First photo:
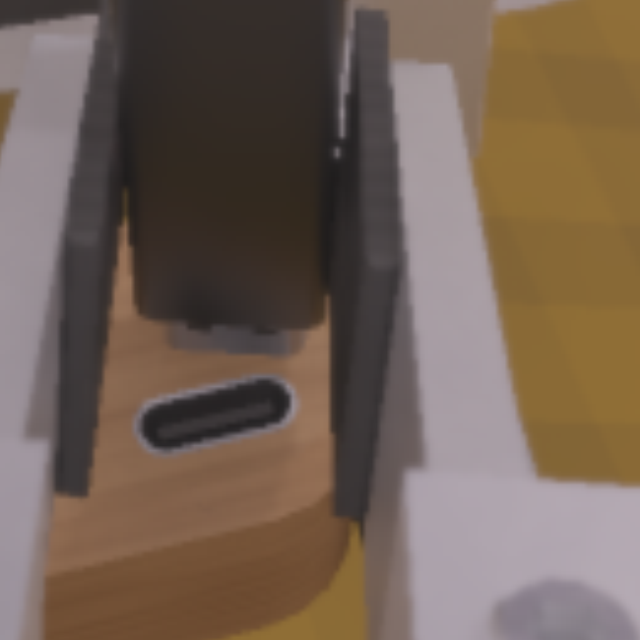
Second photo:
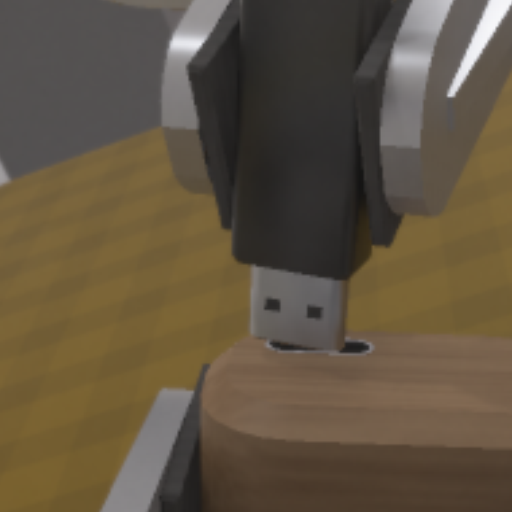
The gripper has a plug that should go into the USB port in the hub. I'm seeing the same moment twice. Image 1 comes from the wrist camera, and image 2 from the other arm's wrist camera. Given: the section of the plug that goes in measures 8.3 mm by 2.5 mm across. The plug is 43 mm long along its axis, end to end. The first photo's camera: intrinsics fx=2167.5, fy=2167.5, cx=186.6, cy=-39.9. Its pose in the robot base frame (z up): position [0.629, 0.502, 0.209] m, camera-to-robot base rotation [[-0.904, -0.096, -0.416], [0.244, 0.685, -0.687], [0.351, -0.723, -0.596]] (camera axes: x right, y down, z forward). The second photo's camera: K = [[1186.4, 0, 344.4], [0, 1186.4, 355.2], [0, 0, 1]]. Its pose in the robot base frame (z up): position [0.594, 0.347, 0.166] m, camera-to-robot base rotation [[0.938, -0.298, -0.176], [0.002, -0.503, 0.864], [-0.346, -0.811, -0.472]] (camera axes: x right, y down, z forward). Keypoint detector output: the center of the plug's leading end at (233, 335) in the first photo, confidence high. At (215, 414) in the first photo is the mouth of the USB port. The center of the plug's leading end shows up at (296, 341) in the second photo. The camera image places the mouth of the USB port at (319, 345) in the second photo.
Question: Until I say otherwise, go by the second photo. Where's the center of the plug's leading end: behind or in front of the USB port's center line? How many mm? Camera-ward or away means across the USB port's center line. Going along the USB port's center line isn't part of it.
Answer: In front, 3.6 mm
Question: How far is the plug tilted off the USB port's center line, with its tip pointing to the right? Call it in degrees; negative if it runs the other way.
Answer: -1
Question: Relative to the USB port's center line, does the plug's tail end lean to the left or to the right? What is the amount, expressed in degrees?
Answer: Right, 1°
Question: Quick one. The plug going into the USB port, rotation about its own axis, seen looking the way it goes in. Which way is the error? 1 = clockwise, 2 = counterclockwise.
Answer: 1
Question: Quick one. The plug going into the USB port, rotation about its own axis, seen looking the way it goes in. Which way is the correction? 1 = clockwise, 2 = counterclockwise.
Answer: 2
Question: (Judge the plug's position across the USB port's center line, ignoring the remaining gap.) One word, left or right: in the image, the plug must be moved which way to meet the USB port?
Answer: right
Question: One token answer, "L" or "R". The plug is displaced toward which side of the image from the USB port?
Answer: L
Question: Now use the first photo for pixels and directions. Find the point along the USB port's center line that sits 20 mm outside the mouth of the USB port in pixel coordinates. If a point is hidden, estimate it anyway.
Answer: (222, 235)
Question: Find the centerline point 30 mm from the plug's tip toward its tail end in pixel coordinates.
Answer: (231, 31)
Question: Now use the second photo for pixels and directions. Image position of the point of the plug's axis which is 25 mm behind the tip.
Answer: (315, 33)
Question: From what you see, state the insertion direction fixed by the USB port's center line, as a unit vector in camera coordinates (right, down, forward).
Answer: [-0.05, 0.92, 0.38]
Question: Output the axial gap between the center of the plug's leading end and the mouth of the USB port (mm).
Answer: 1.8 mm
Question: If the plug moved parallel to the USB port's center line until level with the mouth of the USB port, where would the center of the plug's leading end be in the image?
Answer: (295, 361)
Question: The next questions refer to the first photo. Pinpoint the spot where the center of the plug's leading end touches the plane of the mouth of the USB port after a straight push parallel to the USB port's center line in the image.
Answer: (232, 350)
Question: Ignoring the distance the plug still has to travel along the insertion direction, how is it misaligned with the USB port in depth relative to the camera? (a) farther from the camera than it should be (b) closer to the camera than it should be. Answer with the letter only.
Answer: a
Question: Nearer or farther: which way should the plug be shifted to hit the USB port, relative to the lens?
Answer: Nearer
